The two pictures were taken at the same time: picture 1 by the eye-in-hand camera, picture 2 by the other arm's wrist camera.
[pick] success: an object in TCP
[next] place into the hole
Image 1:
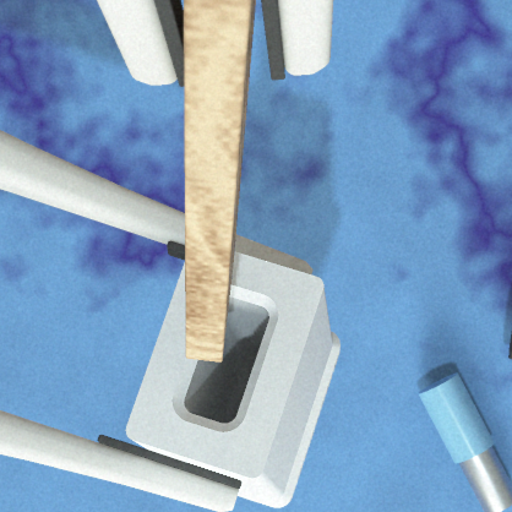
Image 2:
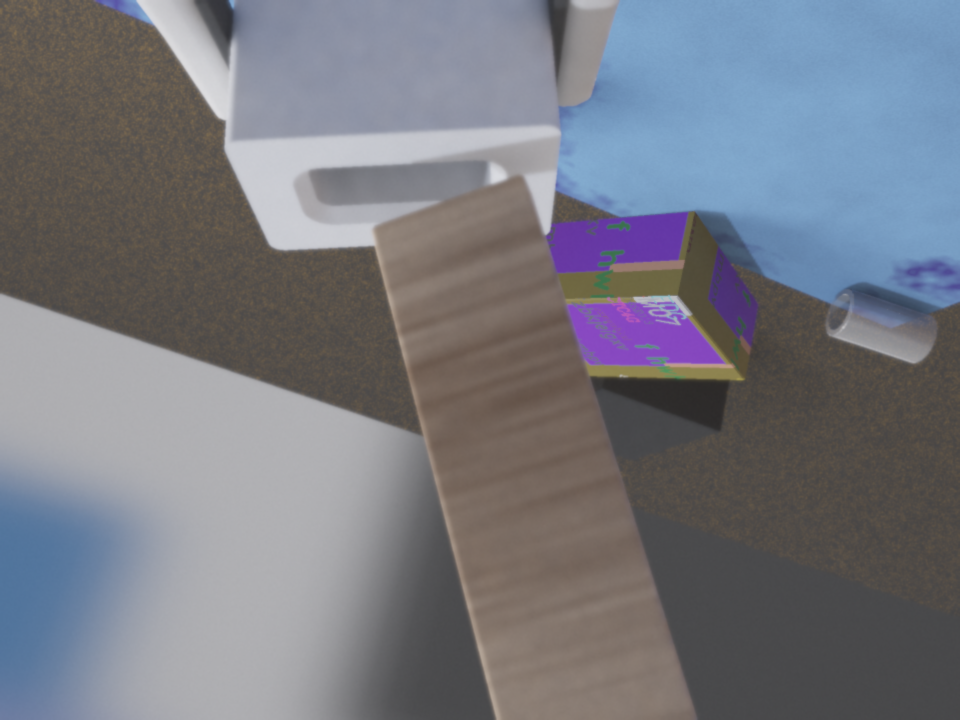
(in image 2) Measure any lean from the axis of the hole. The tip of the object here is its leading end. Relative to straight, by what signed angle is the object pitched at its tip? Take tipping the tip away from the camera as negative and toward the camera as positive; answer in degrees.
+5°
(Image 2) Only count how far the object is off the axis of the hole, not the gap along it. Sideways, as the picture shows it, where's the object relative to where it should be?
Too far right
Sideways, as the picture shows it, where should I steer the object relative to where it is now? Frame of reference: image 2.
Further left
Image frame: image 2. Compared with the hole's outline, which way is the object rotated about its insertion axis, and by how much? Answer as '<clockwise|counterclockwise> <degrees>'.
counterclockwise 13
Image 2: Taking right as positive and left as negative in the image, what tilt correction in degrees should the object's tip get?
13°
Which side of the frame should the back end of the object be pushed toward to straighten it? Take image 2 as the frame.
Left
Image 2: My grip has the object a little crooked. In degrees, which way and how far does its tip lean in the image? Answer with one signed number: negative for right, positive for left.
13°
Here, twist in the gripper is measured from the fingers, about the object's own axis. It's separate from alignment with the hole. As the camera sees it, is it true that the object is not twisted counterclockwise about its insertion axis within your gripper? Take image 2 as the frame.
Yes
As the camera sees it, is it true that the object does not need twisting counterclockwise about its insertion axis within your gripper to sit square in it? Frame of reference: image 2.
No
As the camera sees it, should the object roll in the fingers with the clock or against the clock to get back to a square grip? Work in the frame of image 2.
against the clock
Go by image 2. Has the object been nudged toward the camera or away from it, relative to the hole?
Toward it
